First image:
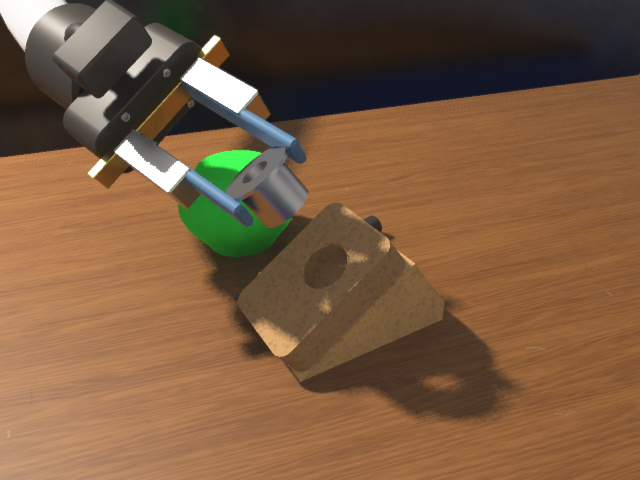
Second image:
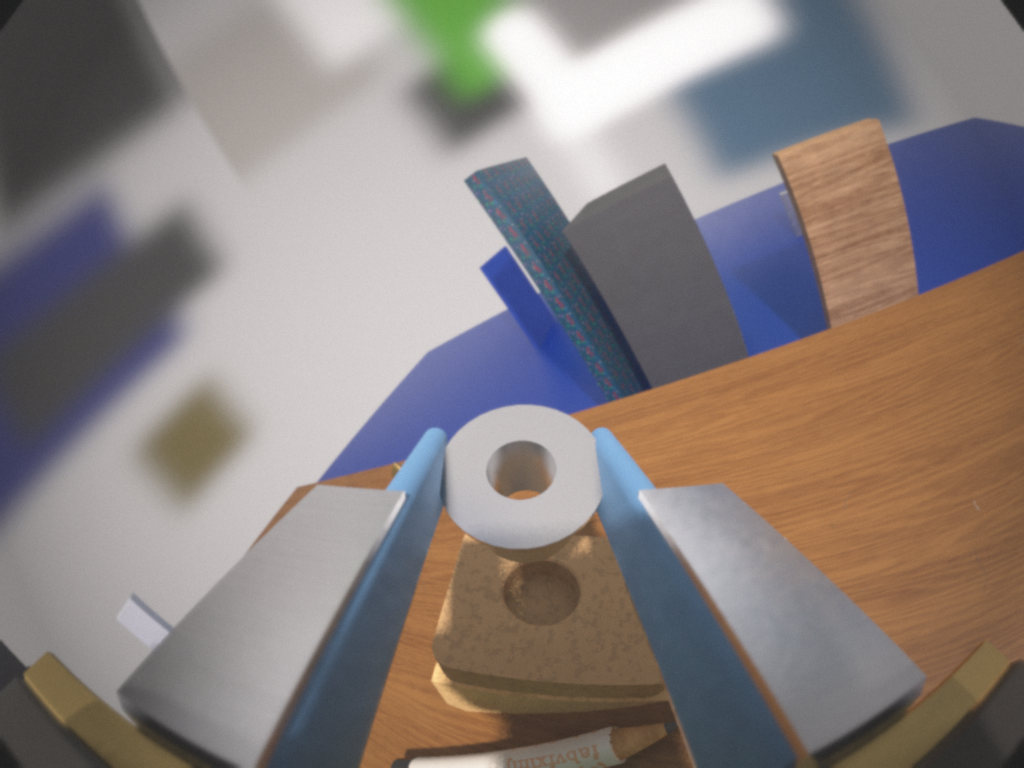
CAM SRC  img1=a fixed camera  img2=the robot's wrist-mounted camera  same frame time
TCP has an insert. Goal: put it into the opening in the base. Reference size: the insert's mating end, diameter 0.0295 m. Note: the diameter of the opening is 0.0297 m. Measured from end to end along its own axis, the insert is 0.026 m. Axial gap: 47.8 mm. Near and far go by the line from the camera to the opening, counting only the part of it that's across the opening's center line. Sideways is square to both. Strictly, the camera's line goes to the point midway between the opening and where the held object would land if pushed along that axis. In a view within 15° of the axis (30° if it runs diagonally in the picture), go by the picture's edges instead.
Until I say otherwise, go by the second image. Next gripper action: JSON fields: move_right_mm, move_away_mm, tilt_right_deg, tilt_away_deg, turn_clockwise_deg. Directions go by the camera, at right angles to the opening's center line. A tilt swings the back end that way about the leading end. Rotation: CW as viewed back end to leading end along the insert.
{"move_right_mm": 7.2, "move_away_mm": 1.5, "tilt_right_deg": 3, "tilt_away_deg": 15, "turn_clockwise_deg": 0}

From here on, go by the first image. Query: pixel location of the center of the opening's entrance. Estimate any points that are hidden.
(324, 265)

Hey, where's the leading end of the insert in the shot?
(286, 207)

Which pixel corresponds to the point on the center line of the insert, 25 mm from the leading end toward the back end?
(255, 173)

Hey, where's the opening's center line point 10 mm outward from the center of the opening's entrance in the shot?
(315, 256)

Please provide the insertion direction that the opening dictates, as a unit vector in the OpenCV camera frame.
[0.51, 0.55, 0.66]

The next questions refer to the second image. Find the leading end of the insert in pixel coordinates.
(526, 515)

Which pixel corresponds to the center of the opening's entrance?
(542, 590)

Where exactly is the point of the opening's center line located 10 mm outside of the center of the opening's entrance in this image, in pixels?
(543, 577)

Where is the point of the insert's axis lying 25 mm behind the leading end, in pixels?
(521, 470)

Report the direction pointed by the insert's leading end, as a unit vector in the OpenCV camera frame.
[0.08, 0.70, 0.71]

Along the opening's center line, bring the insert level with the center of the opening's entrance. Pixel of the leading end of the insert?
(522, 592)

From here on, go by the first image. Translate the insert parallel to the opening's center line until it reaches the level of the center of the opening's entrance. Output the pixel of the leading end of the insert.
(331, 255)

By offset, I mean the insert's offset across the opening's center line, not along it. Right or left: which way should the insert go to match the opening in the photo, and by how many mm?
Left, 7.1 mm

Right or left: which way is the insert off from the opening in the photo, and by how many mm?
Right, 7.1 mm
